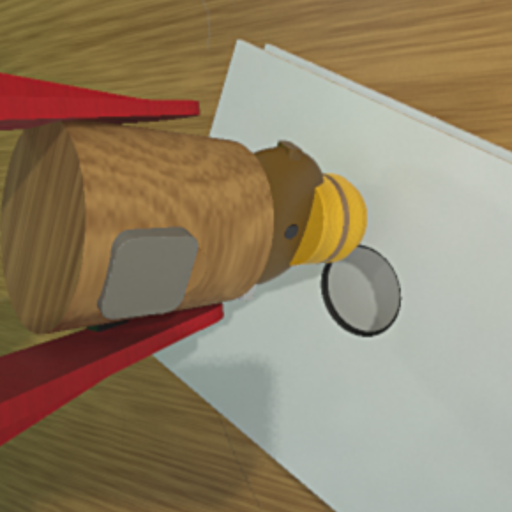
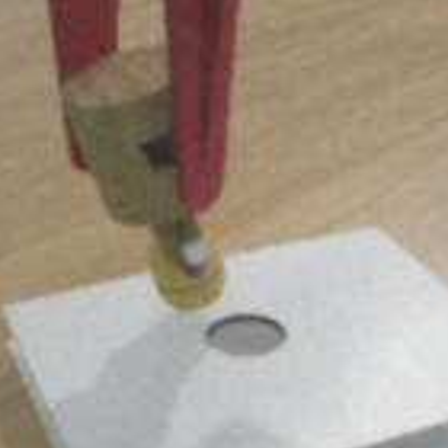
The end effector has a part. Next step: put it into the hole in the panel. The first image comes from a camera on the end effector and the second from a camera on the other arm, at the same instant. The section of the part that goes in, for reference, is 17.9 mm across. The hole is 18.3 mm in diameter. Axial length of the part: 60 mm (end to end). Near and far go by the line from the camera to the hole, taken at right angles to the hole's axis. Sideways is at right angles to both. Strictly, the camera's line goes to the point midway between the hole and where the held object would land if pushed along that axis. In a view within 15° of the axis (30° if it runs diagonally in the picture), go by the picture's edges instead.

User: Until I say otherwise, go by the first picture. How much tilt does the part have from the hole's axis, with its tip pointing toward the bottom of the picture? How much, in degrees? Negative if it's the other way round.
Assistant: +10
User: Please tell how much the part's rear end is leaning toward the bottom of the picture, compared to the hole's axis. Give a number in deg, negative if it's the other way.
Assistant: -10
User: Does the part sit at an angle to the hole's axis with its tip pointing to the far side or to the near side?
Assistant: near side
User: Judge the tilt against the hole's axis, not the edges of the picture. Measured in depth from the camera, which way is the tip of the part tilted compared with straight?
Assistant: Toward the camera
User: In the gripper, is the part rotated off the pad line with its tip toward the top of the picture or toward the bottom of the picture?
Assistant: down
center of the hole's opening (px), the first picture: (359, 290)
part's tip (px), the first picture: (341, 217)
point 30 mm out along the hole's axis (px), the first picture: (272, 329)
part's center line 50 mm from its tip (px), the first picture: (109, 221)
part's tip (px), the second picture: (195, 293)
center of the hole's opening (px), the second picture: (246, 334)
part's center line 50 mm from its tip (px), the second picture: (139, 115)
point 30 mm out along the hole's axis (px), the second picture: (245, 222)
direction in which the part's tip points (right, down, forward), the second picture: [0.16, 0.74, 0.65]
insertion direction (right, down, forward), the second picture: [-0.05, 0.82, 0.57]
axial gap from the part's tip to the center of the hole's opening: 5.4 mm
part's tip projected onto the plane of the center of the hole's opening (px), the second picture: (196, 312)
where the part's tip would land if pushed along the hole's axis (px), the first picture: (354, 213)
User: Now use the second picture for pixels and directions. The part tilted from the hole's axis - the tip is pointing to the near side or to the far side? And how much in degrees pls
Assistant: far side, 5°
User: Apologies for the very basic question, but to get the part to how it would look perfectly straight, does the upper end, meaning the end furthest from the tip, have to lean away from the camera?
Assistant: Yes
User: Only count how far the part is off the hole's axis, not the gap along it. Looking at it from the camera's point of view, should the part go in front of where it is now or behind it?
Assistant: front
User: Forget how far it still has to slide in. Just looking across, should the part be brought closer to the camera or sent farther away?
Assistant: closer
